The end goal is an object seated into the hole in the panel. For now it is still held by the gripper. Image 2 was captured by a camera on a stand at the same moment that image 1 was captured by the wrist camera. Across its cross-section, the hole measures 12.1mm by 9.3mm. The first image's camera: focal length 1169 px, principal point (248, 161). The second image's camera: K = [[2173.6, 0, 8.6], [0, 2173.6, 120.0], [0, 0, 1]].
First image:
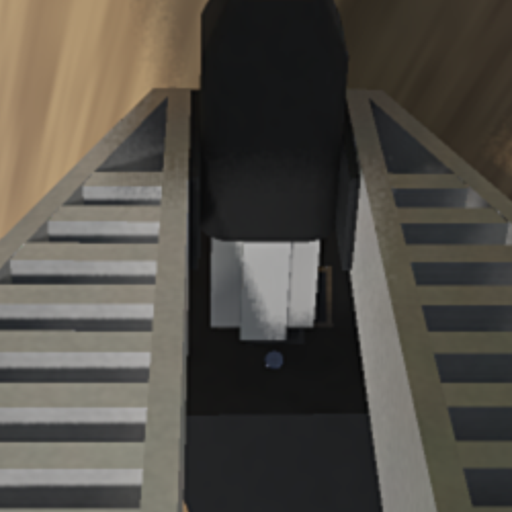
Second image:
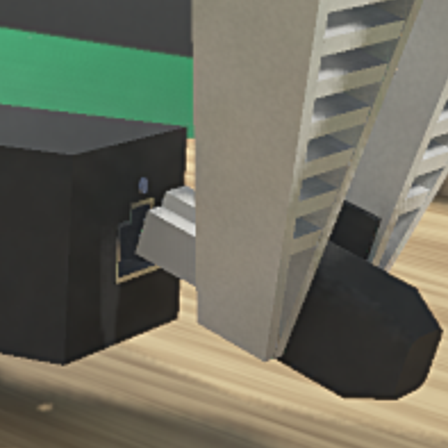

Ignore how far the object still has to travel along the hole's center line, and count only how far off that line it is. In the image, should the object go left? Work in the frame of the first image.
No

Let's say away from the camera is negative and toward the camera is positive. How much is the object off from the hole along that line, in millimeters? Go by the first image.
+3.1 mm

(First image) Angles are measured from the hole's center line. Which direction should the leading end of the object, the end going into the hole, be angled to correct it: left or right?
right

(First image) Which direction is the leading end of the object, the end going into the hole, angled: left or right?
left

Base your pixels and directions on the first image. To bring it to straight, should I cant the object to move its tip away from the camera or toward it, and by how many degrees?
Tip away from the camera, 16°

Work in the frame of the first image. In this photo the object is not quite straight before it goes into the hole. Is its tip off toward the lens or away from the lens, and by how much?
Toward the lens, 16°

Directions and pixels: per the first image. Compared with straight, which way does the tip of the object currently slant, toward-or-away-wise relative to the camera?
Toward the camera

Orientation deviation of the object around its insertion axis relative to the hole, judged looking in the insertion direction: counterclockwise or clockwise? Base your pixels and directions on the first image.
counterclockwise

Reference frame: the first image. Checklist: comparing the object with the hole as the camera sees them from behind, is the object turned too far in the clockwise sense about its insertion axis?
No

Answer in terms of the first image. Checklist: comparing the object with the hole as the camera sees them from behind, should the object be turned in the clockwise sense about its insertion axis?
Yes
